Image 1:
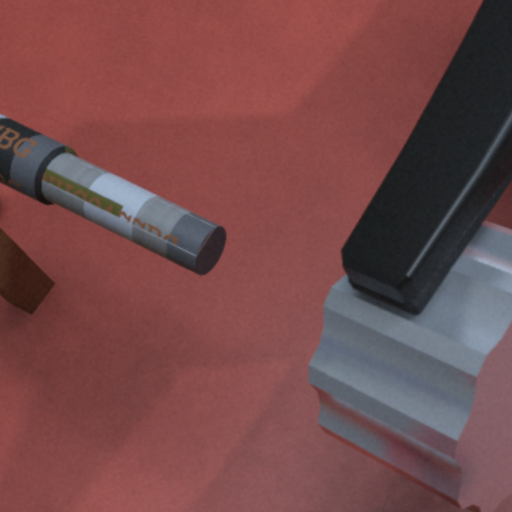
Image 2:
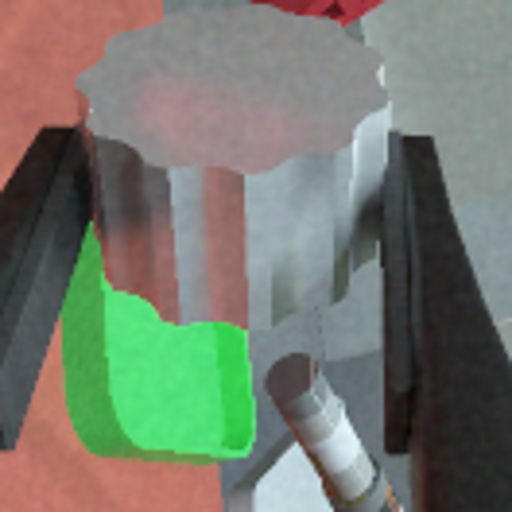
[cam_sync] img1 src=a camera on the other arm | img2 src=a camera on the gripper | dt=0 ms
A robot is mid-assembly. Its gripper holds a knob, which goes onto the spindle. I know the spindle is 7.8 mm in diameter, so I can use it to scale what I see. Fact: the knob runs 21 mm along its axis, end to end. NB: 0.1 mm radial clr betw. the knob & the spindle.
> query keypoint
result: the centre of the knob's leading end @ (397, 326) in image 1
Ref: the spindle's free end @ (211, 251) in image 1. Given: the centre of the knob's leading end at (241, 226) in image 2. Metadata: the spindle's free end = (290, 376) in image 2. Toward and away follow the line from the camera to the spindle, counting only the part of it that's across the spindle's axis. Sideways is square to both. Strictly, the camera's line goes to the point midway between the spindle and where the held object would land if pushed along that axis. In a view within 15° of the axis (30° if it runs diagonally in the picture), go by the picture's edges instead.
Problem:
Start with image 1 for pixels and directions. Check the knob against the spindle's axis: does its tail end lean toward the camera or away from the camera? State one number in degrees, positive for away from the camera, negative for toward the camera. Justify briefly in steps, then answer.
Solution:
If it were straight, the knob would be seen about 79° from end-on
It's seen about 59° from end-on
Its tail end leans 79 - 59 = 20° toward the camera, so its leading end points away from the camera
So: -20

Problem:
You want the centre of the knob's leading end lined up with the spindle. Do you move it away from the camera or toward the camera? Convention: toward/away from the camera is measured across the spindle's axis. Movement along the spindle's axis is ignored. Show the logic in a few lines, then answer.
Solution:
Image 1: leading end at (397, 326), spindle at (211, 251)
Image 2: leading end at (241, 226), spindle at (290, 376)
Let g be the gap along the axis, d the offset away from image 1's camera, and s the offset downward in image 1
s ≈ -2.0 mm
In image 1 it looks 26.0 mm out along the axis: 0.91 g + 0.41 d = 26.0
In image 2 it looks 4.0 mm across the axis (right is positive): -0.99 d + 0.14 s = 4.0
Solving: g = 30.5 mm, d = -4.3 mm
So: away
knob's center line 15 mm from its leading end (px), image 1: (491, 368)
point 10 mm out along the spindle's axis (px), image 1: (270, 280)
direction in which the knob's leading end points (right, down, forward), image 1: [-0.80, -0.37, 0.48]
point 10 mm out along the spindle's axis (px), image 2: (265, 333)
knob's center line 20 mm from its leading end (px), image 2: (236, 89)
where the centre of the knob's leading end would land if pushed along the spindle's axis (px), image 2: (322, 372)
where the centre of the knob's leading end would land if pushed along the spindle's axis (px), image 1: (205, 232)
